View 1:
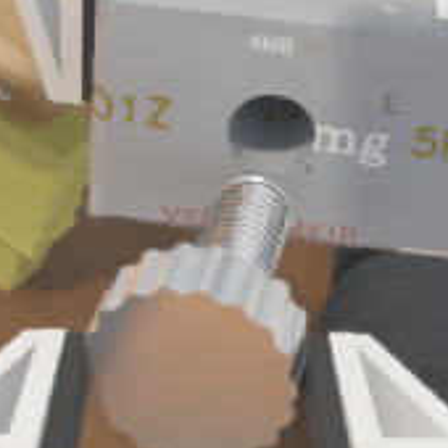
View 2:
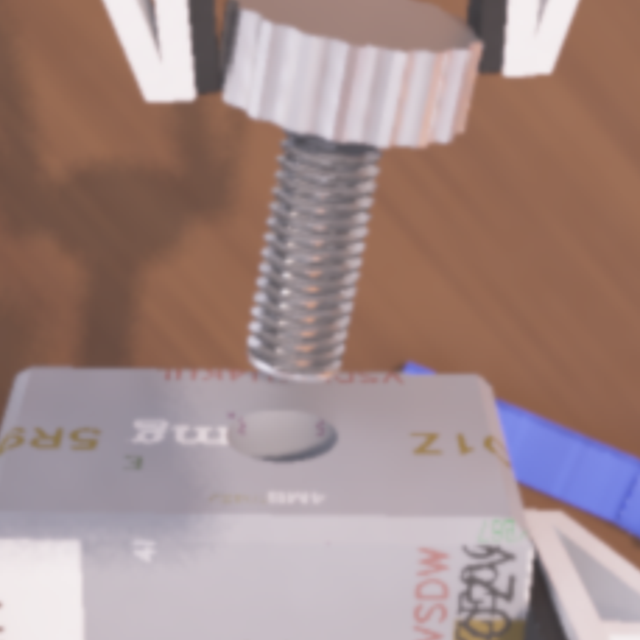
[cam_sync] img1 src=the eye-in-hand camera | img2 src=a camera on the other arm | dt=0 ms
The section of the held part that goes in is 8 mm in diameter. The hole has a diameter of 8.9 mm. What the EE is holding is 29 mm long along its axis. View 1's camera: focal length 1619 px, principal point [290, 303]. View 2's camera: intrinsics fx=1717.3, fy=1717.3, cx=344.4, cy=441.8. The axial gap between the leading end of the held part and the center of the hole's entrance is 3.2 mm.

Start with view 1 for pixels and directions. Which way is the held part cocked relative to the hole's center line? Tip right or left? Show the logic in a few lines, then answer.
Tip at [254, 207]
20 mm back along its center line: [210, 321]
If it were straight, that would be at [241, 326]
The difference has a component of 30.7 px left
At about 11.08 px/mm, that's 30.7 / 11.08 = 2.8 mm
Its rear end leans asin(2.8 / 20) = 8° that way, so its tip points right
So: right
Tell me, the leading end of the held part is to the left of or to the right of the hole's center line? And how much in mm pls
0.9 mm left
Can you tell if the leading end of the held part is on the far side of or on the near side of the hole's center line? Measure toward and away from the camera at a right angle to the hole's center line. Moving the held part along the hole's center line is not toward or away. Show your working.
View 1: tip at [254, 207], hole at [271, 134]
View 2: tip at [292, 362], hole at [281, 435]
Let g be the gap along the axis, d the offset away from view 1's camera, and s the offset to the right in view 1
s ≈ -0.9 mm
In view 1 it looks 7.5 mm out along the axis: 0.5 g + 0.87 d = 7.5
In view 2 it looks 6.0 mm out along the axis: 0.89 g + 0.46 d - 0.01 s = 6.0
Solving: g = 3.2 mm, d = 6.8 mm
So: far side
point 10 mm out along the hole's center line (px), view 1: [265, 187]
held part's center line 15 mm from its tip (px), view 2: [324, 188]
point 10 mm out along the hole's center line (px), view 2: [284, 318]
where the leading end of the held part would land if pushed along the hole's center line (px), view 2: [292, 397]
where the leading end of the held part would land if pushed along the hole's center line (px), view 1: [256, 191]
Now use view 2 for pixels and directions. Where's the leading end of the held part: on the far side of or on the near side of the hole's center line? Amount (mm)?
6.8 mm to the far side
